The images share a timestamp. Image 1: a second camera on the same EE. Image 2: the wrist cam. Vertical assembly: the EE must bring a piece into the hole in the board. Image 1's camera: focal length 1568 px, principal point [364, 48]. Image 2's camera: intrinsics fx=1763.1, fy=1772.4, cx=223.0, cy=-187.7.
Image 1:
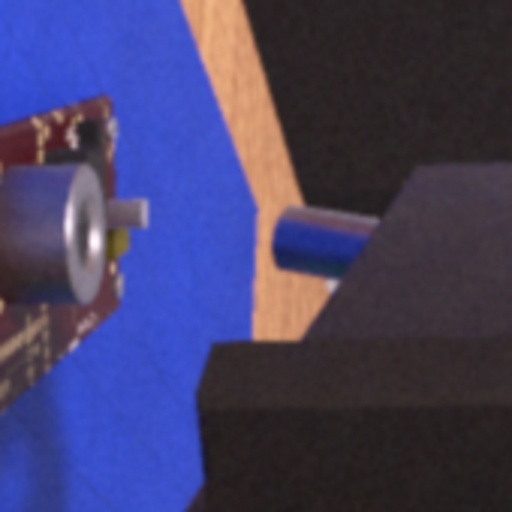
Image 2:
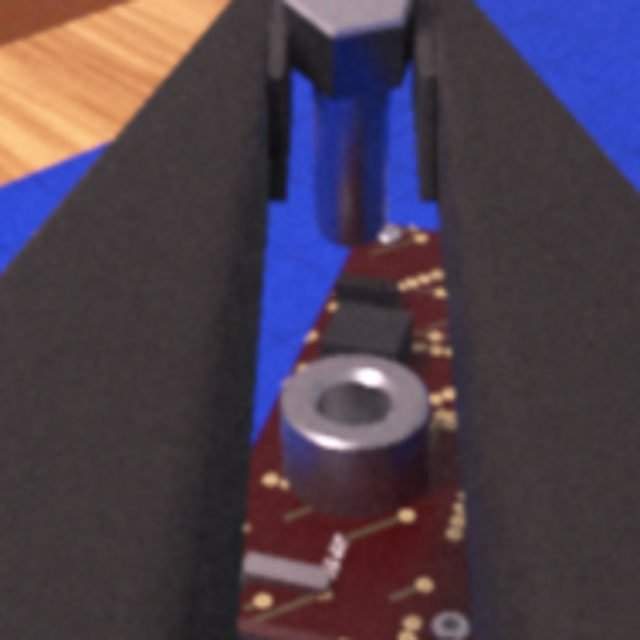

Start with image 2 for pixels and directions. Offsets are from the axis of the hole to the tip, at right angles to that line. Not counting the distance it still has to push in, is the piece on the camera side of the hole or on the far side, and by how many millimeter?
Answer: On the camera side, 3.3 mm.
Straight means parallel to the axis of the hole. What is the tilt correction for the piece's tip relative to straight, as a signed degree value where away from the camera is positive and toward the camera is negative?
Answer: -23.1°
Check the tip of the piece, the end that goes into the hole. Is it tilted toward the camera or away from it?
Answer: Away from it
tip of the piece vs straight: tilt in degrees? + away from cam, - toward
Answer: +23.1°
